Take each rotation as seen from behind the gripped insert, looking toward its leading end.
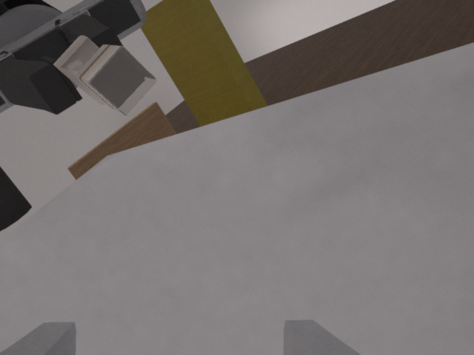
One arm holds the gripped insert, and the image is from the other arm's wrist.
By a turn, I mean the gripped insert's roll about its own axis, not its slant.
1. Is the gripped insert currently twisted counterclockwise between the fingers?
No
